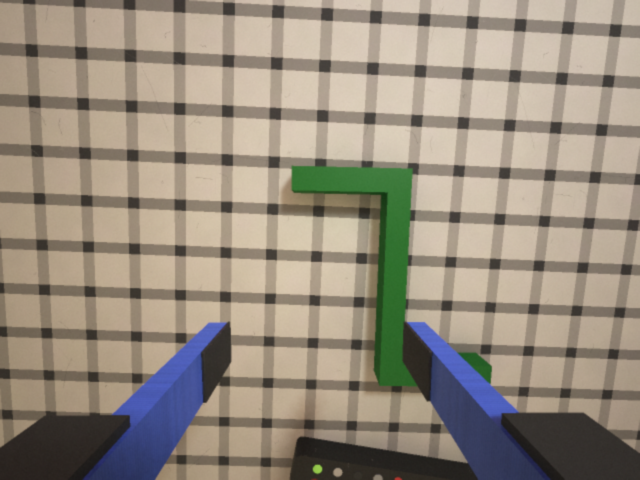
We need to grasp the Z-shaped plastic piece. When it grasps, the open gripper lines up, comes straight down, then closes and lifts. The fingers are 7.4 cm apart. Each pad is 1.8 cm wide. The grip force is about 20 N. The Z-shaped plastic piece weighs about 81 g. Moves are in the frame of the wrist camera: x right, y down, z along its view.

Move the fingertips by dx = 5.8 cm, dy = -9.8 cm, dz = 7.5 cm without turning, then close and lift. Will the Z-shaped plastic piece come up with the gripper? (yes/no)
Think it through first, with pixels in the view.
Open fingertips: (346, 167) and (445, 167)
Their height above the table: 0.5 cm
Way in: a finger hits the Z-shaped plastic piece at (347, 175).
Answer: no

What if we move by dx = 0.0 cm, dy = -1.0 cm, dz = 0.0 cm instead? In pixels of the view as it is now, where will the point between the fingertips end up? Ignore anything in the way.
(317, 317)

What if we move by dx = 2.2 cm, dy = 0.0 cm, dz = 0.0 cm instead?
(369, 341)

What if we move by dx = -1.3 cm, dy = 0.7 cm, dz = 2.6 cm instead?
(294, 334)

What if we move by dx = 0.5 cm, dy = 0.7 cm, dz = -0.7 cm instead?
(328, 365)

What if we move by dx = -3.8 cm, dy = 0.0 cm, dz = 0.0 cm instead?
(228, 341)

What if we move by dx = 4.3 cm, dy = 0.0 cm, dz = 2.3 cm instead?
(398, 322)

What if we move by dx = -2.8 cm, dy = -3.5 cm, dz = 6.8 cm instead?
(279, 252)
